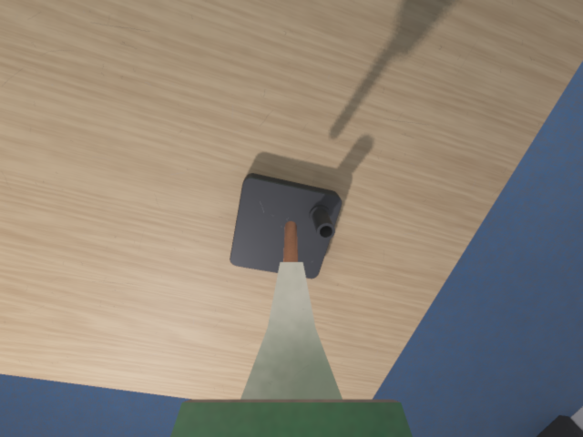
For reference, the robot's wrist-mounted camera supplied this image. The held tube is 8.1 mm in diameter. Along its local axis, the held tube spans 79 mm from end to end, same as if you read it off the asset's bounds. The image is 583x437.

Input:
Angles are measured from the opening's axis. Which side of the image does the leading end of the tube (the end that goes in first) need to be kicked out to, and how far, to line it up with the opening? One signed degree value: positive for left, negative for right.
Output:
4°
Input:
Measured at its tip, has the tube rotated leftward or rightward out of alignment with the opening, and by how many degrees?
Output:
Rightward, 4°
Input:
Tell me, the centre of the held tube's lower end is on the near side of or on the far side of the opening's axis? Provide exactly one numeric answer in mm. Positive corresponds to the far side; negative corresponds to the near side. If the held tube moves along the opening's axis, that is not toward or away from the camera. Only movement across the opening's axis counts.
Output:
-11
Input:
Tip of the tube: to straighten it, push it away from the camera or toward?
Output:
Away
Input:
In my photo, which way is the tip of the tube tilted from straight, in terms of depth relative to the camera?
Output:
Toward the camera
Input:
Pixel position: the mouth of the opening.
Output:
(326, 231)
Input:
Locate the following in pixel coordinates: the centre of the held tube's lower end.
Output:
(290, 226)
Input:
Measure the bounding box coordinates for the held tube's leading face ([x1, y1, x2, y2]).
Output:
[284, 221, 296, 231]
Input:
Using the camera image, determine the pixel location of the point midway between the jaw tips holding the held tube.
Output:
(291, 277)
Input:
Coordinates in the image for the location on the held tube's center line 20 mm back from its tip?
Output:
(290, 243)
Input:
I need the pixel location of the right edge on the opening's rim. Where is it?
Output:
(332, 230)
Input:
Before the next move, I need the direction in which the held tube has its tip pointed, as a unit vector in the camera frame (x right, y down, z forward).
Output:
[0.00, -0.48, 0.88]
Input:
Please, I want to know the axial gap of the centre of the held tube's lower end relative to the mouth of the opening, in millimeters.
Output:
2
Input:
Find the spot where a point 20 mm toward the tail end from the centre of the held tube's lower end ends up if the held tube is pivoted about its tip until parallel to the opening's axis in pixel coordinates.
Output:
(292, 240)
